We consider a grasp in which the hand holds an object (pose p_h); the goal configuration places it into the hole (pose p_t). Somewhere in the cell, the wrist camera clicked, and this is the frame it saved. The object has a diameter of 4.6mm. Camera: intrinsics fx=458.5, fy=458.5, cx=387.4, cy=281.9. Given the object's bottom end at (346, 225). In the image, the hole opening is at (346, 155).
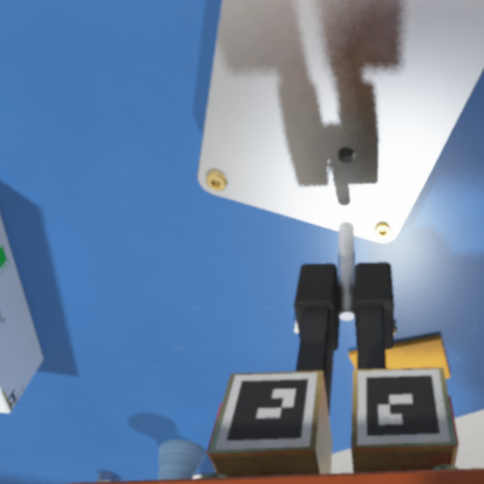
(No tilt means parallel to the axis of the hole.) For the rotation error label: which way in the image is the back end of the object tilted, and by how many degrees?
Right, 2°
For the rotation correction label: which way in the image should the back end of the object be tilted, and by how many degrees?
Left, 2°
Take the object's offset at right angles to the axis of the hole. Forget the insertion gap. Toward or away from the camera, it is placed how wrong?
Too far away from the camera
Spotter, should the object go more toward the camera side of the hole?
Yes
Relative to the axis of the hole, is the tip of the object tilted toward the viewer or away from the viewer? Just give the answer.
toward
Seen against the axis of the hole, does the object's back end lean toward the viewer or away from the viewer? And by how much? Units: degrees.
8° away
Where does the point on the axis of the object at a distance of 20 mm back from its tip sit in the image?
(346, 278)
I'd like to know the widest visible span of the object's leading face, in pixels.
12
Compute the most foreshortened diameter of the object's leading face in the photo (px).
9
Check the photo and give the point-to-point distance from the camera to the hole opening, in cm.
13.1 cm
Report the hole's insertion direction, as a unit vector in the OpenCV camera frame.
[-0.05, -0.69, 0.72]
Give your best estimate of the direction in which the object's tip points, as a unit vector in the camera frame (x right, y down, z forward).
[-0.06, -0.78, 0.62]
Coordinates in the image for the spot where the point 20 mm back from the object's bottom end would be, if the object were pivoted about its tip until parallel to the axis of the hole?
(344, 271)
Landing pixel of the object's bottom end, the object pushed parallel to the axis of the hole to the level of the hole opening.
(346, 214)
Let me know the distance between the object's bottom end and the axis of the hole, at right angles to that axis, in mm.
19.6
